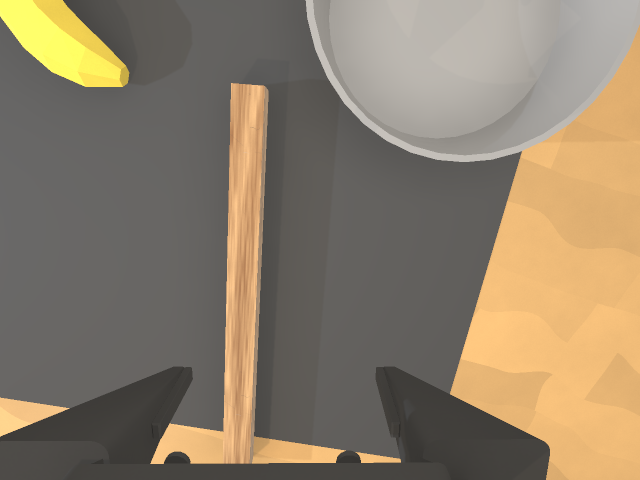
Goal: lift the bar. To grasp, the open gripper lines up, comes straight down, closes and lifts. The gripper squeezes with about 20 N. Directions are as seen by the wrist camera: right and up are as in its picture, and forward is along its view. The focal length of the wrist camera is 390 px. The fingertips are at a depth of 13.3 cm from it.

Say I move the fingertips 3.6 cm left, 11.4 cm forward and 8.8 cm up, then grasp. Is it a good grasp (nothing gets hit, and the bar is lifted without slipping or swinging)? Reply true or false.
true
